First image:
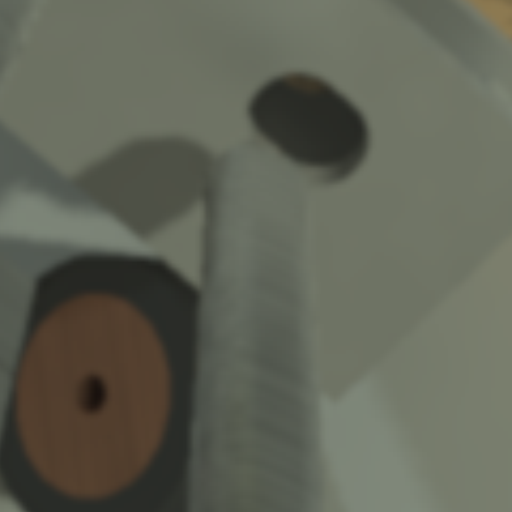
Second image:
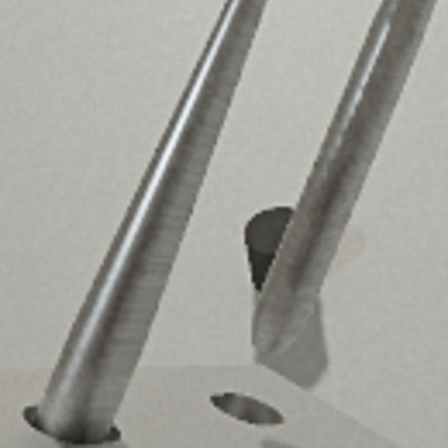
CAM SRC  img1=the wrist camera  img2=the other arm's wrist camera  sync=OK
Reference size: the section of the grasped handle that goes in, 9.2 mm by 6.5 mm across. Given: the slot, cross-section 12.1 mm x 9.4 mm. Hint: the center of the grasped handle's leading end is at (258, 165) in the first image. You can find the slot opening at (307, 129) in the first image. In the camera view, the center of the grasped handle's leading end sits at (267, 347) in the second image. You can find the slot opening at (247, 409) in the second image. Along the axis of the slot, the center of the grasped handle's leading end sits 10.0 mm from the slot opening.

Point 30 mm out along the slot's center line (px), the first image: (309, 309)
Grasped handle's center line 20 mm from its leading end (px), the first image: (258, 290)
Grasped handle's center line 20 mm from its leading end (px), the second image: (324, 210)
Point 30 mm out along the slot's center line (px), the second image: (330, 209)
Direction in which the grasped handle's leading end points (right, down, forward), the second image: [-0.38, 0.93, -0.01]
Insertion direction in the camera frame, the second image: [-0.38, 0.92, 0.01]
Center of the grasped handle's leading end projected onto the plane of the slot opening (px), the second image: (239, 416)
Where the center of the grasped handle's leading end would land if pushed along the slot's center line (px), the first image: (260, 112)
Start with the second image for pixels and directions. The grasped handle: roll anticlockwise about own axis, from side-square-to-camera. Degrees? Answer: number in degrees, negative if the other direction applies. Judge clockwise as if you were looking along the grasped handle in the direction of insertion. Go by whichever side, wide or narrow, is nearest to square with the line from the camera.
-16
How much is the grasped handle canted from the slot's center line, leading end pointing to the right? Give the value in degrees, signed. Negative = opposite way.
0
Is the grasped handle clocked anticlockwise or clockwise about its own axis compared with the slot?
Anticlockwise
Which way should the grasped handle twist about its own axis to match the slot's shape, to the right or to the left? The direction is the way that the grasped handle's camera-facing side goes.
Left
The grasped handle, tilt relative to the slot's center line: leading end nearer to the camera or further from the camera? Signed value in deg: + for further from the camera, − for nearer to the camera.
-1
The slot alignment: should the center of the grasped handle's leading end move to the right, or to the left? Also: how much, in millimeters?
0.7 mm right
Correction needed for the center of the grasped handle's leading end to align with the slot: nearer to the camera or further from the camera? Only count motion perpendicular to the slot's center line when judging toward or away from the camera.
Further
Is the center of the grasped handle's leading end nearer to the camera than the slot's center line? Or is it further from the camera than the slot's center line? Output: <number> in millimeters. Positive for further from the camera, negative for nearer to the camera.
-4.6
